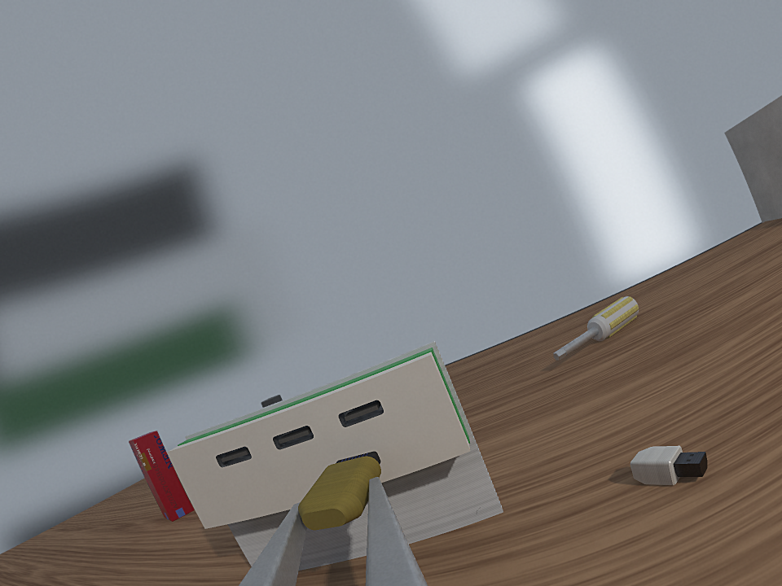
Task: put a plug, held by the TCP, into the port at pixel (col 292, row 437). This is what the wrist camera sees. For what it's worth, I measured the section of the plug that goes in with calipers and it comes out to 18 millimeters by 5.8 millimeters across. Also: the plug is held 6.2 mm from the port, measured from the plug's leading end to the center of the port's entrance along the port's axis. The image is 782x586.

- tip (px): [358, 461]
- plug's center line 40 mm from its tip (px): [325, 517]
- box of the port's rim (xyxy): [271, 424, 314, 450]
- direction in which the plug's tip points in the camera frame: [0.21, -0.10, 0.97]
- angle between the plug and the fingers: 15 deg
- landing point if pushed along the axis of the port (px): [361, 456]
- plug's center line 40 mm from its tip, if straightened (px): [335, 507]

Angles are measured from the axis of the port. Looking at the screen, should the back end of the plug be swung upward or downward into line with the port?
upward

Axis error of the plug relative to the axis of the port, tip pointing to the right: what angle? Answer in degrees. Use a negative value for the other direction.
+5

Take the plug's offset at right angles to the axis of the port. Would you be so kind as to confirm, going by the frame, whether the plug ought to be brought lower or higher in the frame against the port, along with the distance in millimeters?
Higher, 6.0 mm

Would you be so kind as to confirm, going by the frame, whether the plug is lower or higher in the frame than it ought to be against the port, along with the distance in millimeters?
Lower, 6.0 mm
